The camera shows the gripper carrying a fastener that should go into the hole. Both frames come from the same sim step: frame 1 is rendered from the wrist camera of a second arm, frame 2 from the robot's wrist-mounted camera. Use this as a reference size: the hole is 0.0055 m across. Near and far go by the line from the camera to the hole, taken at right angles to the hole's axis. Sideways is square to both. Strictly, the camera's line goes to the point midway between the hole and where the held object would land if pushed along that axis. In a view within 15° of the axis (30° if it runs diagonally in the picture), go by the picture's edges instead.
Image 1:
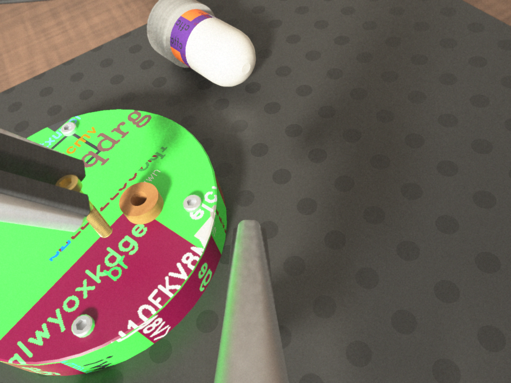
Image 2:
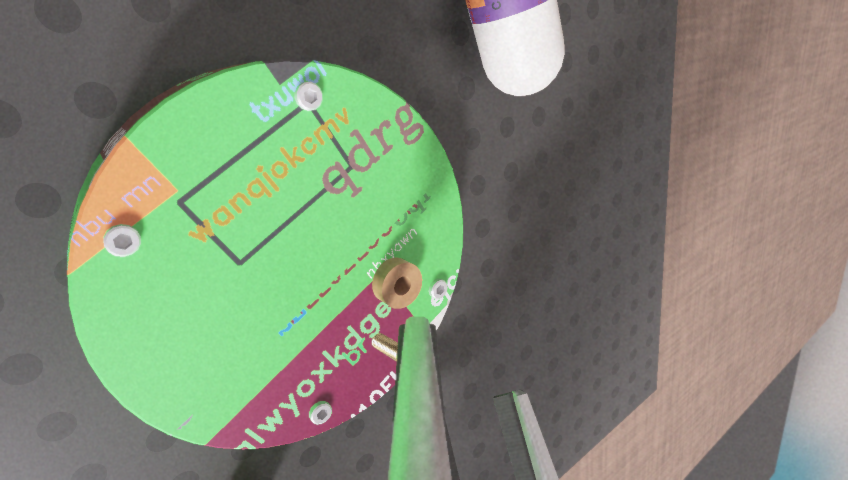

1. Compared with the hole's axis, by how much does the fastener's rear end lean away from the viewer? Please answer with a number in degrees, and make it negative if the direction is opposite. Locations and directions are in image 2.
-4
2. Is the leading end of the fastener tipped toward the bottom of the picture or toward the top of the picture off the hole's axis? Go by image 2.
Down
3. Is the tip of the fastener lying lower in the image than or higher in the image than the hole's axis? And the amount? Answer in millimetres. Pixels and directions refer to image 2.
Lower, 15.3 mm
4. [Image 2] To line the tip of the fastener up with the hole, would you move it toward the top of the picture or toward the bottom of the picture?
Up
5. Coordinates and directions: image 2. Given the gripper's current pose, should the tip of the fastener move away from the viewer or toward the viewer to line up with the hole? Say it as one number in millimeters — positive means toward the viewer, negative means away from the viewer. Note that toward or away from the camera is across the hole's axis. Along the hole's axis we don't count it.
0.0
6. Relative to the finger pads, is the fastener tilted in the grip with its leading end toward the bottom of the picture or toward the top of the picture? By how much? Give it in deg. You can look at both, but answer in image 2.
Down, 5°
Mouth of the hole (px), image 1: (138, 198)
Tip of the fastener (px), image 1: (106, 232)
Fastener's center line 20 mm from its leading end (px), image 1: (71, 189)
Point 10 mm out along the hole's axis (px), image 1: (126, 180)
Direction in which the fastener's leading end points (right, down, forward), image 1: [0.19, 0.63, 0.75]
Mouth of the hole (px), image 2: (402, 285)
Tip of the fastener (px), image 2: (378, 340)
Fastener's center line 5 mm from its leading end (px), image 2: (388, 346)
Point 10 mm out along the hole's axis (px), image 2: (424, 298)
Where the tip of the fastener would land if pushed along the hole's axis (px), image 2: (370, 333)
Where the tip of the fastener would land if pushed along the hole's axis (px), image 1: (112, 238)
